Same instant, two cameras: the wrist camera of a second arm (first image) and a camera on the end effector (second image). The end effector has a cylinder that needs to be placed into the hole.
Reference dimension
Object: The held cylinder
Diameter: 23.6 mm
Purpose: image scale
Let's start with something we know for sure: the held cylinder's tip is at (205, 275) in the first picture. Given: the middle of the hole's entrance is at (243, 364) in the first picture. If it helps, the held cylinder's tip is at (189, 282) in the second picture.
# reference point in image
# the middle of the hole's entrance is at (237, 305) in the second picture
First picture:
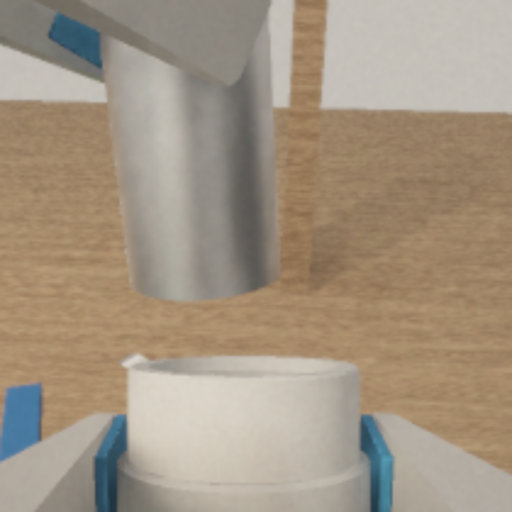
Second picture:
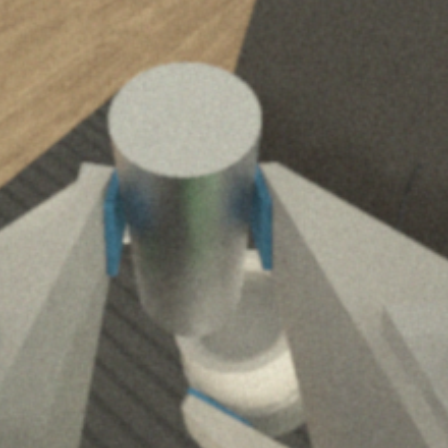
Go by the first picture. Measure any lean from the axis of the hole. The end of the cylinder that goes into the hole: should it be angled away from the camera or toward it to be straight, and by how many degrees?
Toward the camera, 19.8°
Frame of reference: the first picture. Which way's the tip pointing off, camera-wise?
Away from the camera.
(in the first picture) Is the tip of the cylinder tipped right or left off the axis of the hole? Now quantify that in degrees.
Right, 4.2 degrees
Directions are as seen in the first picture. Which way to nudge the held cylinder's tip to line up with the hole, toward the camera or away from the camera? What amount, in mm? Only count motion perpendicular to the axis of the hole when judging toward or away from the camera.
Toward, 6.1 mm
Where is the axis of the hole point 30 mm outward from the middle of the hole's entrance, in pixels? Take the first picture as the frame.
(243, 162)
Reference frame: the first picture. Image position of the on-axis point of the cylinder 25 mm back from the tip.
(191, 110)
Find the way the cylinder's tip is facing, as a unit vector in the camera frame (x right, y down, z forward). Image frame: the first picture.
[0.06, 0.95, 0.32]
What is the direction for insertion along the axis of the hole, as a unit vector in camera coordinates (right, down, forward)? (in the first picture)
[0.00, 1.00, -0.02]
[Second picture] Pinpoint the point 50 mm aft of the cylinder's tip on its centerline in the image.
(185, 144)
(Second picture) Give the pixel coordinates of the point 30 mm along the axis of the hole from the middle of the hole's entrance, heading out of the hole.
(205, 218)
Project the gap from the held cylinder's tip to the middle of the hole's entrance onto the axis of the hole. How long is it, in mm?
13.5 mm
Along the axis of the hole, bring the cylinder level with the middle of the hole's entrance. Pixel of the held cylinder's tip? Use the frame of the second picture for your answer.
(205, 318)
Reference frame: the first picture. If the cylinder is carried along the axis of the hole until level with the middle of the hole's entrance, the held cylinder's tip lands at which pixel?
(205, 361)
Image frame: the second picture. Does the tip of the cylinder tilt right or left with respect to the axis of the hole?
Left
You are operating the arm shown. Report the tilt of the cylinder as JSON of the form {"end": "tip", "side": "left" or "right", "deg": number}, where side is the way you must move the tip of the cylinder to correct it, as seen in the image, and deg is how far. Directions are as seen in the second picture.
{"end": "tip", "side": "right", "deg": 10.4}
